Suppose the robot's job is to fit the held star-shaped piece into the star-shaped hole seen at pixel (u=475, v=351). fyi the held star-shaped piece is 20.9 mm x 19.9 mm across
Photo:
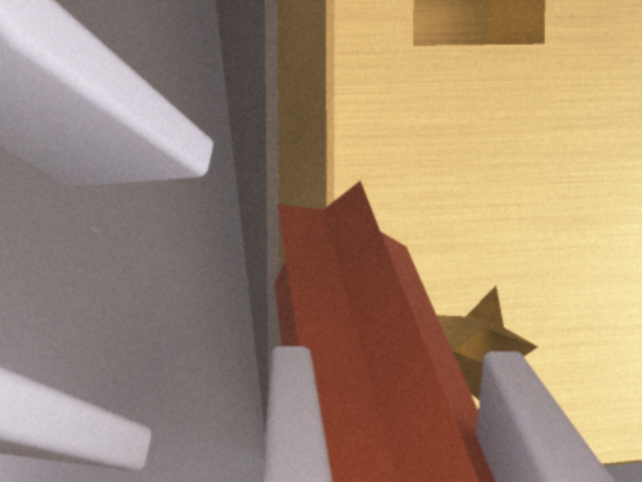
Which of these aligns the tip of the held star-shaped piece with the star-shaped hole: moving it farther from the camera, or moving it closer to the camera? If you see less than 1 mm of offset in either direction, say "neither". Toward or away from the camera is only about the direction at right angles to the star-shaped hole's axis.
farther

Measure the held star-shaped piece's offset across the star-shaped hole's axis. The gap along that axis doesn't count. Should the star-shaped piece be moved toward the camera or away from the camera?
away from the camera

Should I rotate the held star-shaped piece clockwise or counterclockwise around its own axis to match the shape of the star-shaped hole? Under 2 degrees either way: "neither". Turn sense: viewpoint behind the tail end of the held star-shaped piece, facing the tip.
neither

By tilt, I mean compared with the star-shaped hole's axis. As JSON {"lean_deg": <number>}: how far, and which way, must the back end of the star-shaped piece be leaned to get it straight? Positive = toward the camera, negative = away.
{"lean_deg": -11}

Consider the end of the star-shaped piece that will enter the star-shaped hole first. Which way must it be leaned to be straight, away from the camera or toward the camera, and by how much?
Toward the camera, 11°

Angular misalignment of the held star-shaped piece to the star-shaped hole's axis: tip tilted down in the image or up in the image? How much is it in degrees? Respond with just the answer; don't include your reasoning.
18 degrees up

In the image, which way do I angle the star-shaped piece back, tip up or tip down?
Tip down

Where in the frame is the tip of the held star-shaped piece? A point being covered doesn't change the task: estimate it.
[333, 245]

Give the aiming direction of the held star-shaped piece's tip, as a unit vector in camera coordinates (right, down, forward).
[0.07, -0.34, 0.94]

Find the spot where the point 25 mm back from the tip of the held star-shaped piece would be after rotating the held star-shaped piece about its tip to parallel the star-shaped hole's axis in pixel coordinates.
[407, 266]

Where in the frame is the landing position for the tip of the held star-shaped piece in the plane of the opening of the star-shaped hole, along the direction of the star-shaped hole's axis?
[296, 234]
